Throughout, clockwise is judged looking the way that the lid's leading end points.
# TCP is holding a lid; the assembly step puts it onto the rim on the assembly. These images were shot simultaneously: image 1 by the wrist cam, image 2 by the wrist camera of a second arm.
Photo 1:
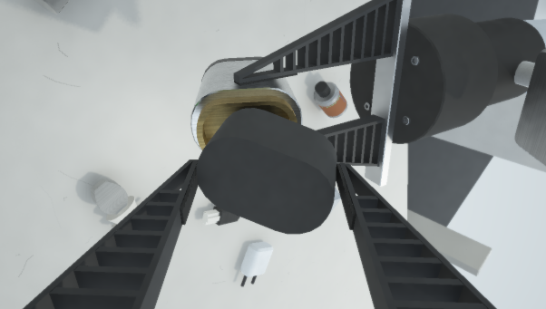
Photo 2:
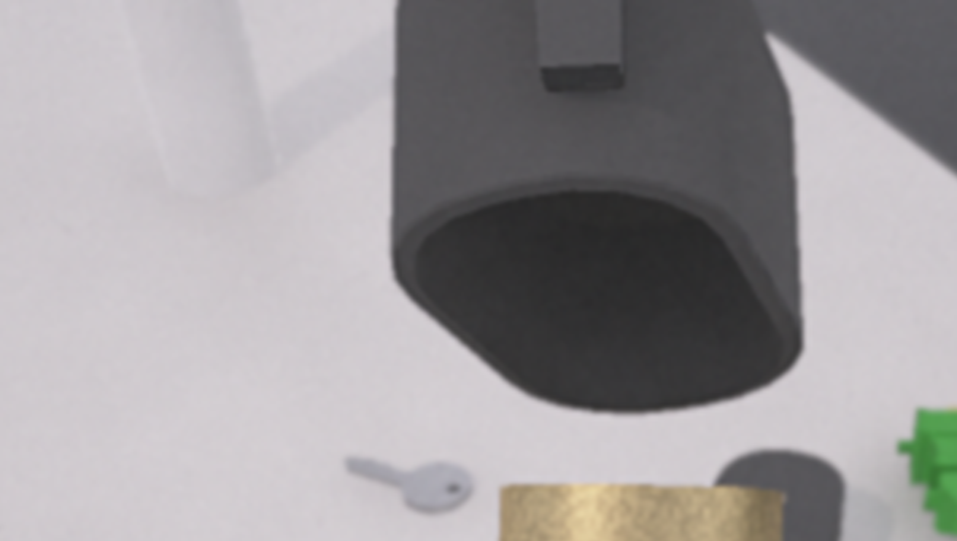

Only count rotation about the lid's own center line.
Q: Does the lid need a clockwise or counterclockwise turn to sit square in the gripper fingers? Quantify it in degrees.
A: 17 degrees counterclockwise
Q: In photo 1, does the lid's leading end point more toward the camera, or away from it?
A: away
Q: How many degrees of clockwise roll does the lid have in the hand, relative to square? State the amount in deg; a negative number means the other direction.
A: 17
